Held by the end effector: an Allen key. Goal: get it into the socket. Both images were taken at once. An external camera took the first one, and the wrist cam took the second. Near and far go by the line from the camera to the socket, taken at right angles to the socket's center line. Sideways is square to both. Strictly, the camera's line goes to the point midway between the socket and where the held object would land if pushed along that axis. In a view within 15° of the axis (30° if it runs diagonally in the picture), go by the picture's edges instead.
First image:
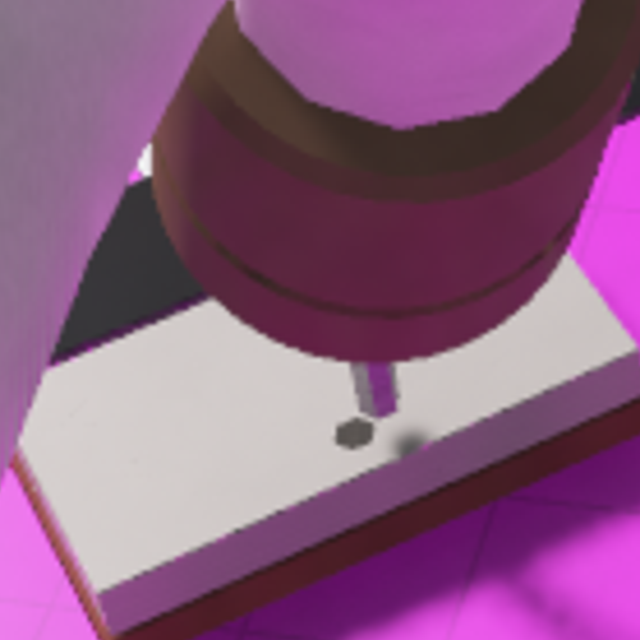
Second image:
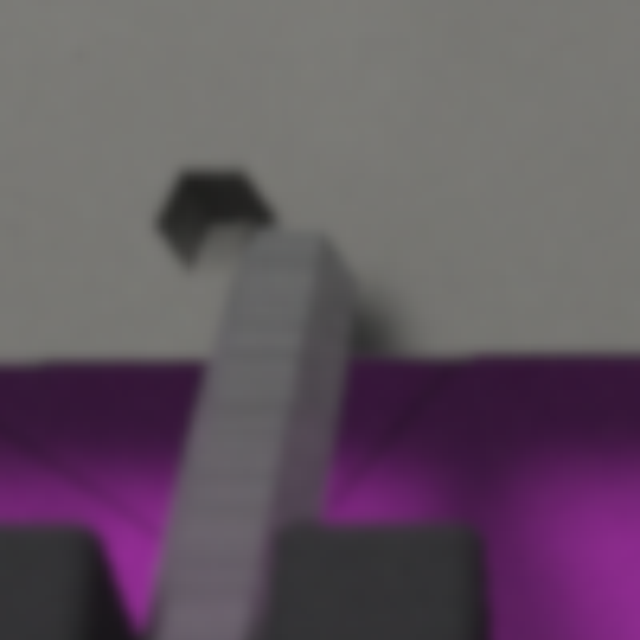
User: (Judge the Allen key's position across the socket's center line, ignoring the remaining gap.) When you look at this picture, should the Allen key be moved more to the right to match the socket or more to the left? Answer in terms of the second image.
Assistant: left
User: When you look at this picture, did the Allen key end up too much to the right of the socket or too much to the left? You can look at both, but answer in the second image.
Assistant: right
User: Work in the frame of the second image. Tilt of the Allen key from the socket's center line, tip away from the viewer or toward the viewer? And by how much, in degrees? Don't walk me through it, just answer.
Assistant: toward, 5°
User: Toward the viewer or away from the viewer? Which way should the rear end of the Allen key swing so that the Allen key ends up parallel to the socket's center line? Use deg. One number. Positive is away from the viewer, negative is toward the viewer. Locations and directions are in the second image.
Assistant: -5
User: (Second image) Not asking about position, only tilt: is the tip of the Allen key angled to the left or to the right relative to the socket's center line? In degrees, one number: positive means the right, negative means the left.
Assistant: -2
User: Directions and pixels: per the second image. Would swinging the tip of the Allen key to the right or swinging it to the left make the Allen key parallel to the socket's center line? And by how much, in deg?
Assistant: right, 2°
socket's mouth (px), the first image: (354, 433)
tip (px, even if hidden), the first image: (380, 404)
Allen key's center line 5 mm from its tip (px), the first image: (376, 388)
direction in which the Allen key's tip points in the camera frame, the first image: [0.14, 0.67, 0.73]
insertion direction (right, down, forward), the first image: [0.18, 0.73, 0.66]
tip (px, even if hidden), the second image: (295, 277)
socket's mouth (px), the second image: (217, 224)
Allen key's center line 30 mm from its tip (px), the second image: (242, 528)
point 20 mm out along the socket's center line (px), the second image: (172, 342)
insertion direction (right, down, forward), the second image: [0.00, -0.49, 0.87]
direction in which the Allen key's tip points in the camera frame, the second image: [-0.01, -0.58, 0.82]
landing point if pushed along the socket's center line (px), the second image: (304, 243)
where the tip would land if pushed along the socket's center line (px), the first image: (385, 426)
